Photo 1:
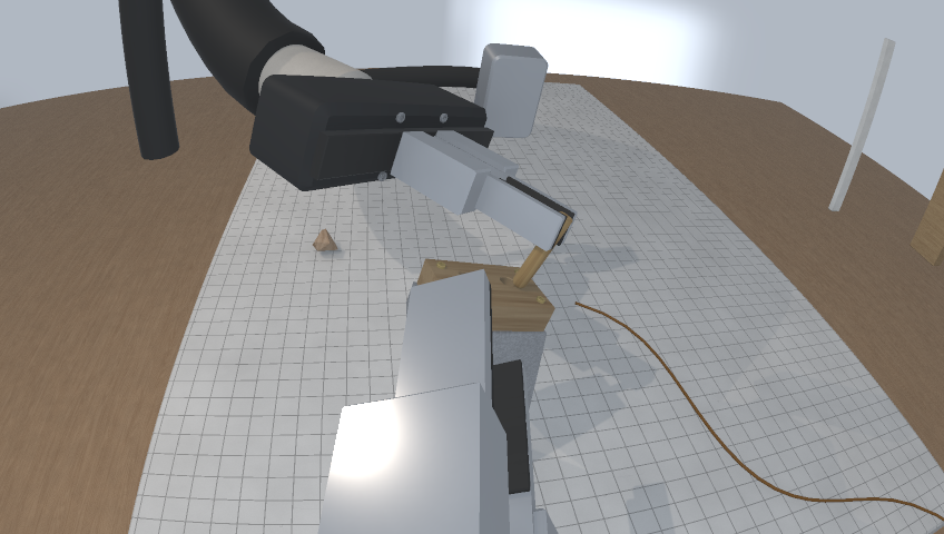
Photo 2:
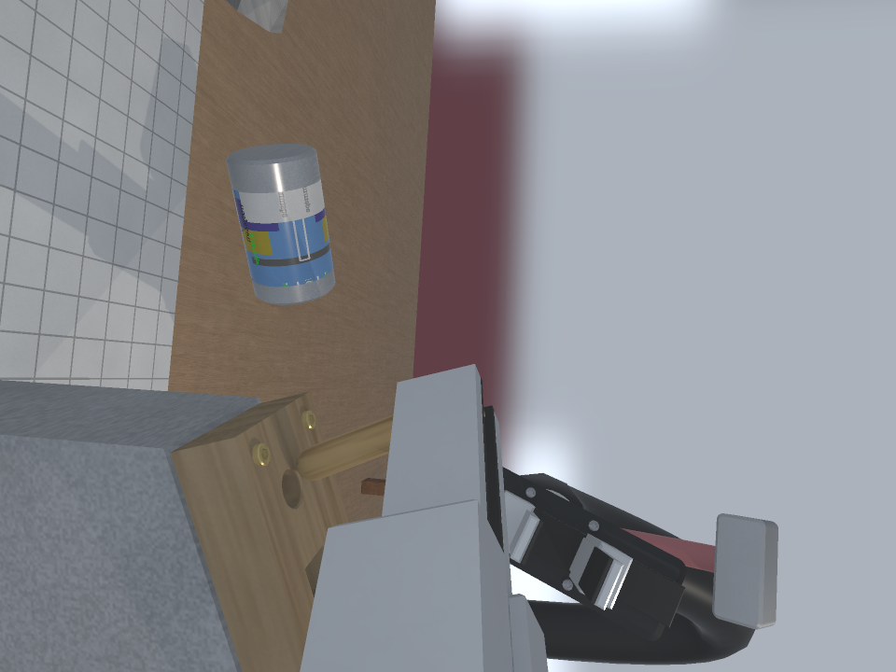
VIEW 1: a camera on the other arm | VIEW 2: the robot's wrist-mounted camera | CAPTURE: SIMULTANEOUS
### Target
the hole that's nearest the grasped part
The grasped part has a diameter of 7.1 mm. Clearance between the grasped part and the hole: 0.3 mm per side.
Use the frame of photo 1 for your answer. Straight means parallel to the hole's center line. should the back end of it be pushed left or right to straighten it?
left
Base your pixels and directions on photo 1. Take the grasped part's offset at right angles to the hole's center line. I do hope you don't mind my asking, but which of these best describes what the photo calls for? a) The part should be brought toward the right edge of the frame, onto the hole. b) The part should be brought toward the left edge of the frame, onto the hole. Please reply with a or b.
b
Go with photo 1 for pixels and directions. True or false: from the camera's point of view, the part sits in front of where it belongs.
True
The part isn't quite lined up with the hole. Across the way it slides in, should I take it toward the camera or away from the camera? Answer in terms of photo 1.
away
